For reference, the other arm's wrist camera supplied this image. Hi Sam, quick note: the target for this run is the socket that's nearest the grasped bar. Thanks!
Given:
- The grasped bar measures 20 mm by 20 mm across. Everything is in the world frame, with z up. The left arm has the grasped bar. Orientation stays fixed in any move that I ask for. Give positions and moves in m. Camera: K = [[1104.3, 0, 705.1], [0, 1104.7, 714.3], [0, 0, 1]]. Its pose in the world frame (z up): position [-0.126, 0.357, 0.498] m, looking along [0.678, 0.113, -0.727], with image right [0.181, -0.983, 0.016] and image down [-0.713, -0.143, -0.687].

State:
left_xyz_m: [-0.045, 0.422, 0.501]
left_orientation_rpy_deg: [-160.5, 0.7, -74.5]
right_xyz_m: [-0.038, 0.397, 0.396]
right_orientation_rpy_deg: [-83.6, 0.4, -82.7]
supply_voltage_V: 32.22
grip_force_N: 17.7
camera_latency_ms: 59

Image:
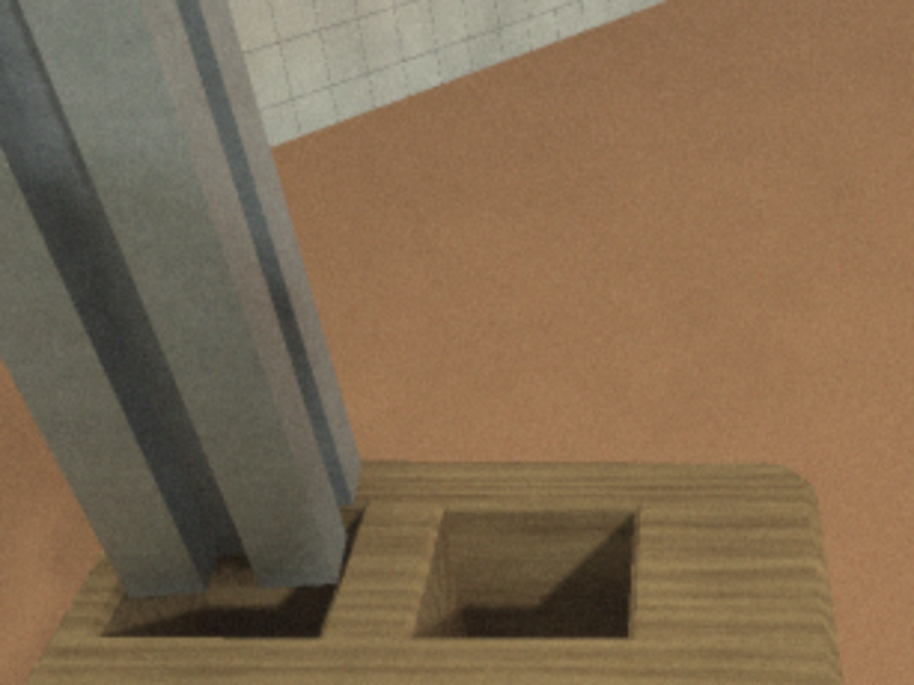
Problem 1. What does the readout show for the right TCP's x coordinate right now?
-0.038
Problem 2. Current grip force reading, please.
17.7 N
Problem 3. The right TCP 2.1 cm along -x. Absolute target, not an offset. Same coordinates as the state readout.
[-0.059, 0.397, 0.396]
